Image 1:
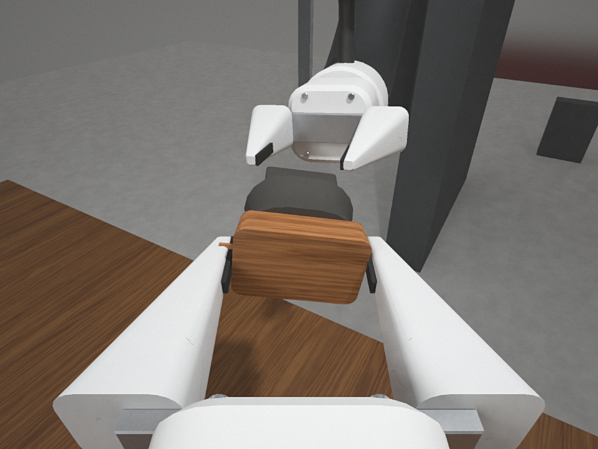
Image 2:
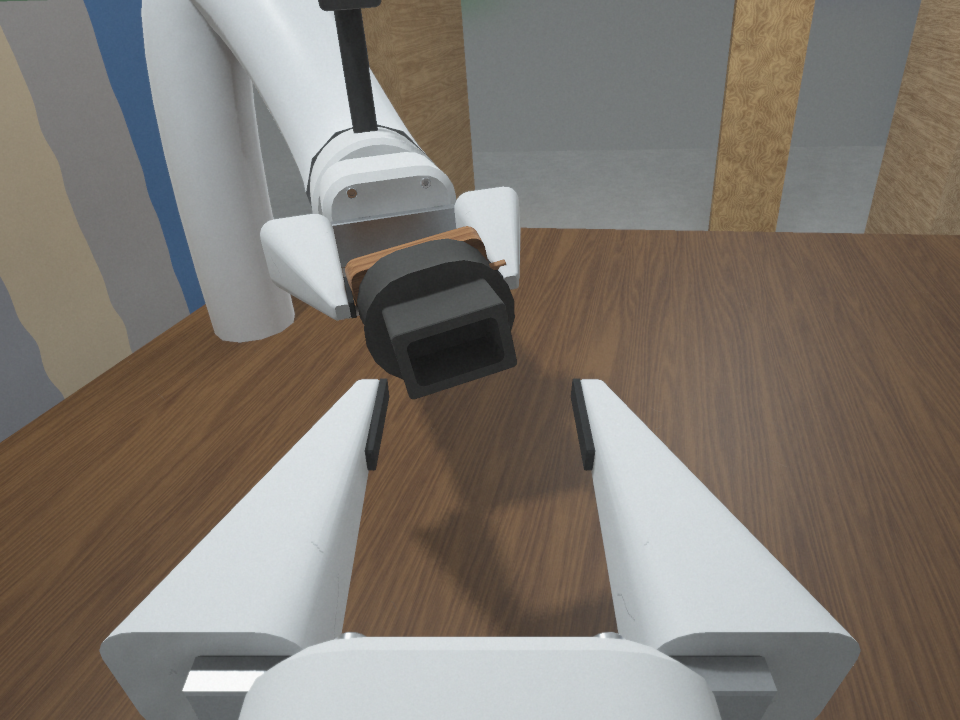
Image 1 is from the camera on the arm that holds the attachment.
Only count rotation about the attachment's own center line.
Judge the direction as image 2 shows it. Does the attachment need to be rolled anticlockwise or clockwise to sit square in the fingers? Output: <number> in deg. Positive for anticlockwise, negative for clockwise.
-8
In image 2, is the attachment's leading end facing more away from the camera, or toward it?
Toward
